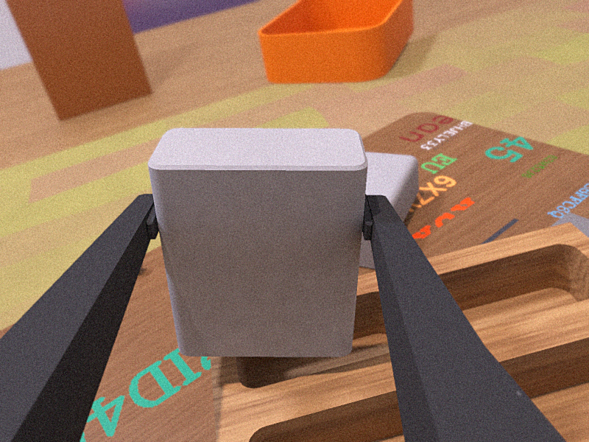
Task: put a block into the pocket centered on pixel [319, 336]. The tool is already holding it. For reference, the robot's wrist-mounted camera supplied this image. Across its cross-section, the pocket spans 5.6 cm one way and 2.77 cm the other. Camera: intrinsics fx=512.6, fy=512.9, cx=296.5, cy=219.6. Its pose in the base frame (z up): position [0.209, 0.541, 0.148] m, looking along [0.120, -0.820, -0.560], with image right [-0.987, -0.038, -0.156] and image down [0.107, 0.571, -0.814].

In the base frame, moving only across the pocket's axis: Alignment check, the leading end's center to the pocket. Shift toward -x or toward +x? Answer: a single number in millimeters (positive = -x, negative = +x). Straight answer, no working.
15

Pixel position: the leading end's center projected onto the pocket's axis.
[315, 316]

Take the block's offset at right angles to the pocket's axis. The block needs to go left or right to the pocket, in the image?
Right

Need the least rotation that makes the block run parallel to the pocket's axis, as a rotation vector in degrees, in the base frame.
[-2, 9, 0]

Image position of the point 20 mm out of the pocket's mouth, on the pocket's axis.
[310, 291]

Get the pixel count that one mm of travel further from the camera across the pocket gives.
2.3

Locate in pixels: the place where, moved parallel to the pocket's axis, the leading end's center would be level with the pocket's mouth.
[272, 349]

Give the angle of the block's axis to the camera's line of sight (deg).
46°

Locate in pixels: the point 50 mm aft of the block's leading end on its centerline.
[261, 190]

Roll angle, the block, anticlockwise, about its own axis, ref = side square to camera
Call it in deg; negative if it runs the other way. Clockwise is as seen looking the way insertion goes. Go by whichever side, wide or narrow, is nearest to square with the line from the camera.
-4

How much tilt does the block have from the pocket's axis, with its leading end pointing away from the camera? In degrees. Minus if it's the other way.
0

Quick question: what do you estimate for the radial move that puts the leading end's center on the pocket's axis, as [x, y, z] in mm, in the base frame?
[-15.4, -4.1, 0.0]

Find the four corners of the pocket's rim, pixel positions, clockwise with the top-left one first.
[231, 328], [386, 287], [417, 345], [240, 392]

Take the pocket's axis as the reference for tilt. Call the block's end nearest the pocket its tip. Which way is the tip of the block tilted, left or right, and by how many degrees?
Left, 9 degrees

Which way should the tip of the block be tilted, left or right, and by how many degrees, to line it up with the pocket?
Right, 9 degrees

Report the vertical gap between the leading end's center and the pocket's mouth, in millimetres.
9 mm

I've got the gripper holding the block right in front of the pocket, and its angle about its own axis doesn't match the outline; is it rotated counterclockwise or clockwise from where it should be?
It's rotated 11° clockwise from where it should be.

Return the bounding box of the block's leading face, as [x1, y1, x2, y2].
[179, 305, 350, 356]

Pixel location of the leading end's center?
[266, 329]

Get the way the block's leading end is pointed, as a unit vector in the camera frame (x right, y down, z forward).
[0.00, 0.84, 0.54]
